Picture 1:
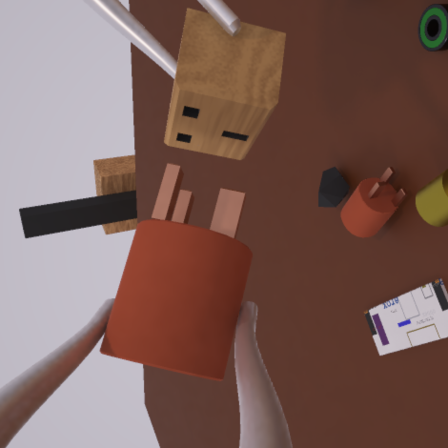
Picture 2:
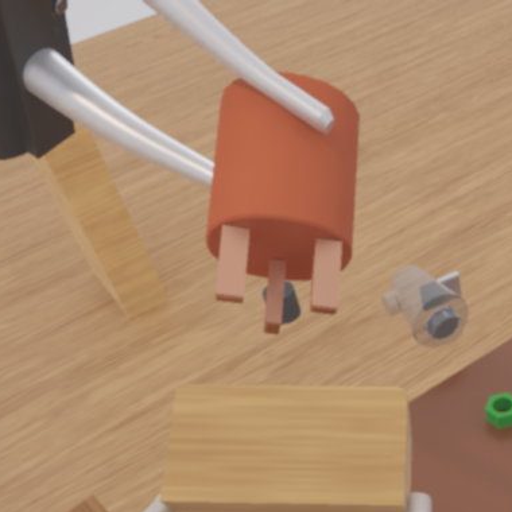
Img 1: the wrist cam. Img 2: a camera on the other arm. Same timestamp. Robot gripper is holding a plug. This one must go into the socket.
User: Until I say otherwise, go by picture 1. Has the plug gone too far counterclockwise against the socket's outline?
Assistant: Yes
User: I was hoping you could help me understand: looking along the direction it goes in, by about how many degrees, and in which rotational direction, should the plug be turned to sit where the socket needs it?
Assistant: 16° clockwise
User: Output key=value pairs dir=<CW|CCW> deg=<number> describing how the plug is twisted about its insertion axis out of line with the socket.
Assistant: dir=CCW deg=16
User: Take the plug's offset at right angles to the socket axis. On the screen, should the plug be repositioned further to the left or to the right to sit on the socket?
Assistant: It should be repositioned further to the left.
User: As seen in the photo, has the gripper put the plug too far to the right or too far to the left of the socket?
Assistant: It has put it too far to the right.
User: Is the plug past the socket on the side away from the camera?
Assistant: No
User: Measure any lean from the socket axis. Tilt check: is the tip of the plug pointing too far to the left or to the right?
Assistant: right
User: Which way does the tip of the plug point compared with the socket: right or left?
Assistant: Right
